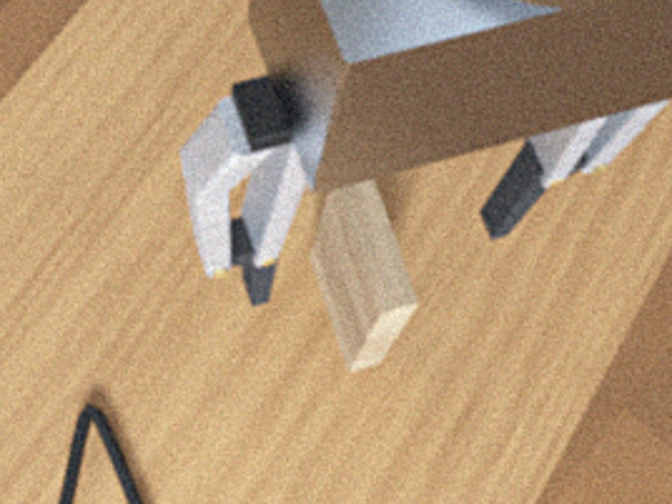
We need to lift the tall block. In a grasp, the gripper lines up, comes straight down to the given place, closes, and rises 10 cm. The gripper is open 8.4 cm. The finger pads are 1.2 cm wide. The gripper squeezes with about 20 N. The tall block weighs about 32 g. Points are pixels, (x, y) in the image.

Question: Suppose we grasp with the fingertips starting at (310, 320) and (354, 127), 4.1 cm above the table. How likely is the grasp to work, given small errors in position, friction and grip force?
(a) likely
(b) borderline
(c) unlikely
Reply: c
